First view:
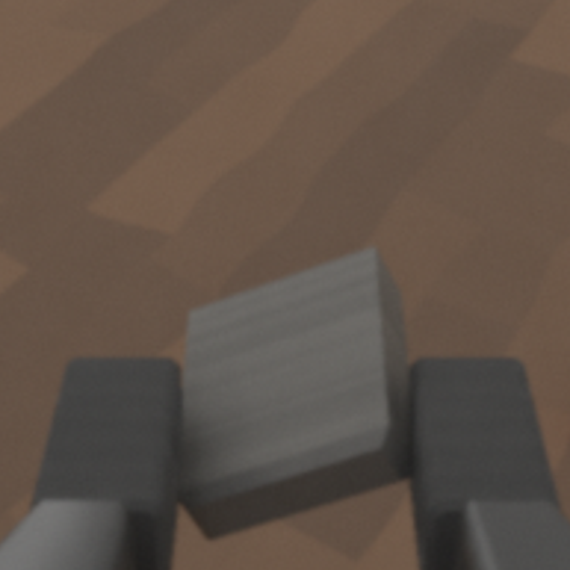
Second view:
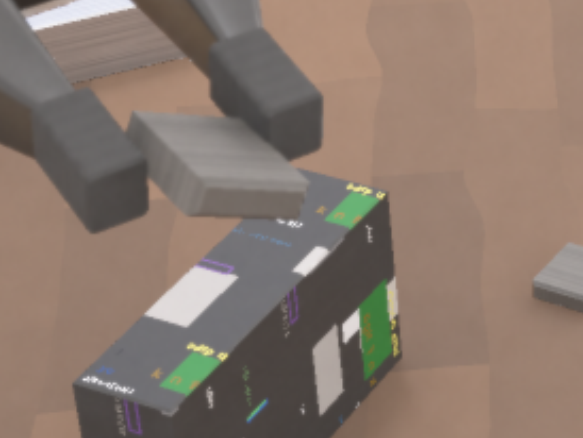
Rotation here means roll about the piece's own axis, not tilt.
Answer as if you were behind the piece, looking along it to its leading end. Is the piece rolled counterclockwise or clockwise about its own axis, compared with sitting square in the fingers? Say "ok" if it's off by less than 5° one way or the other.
Counterclockwise
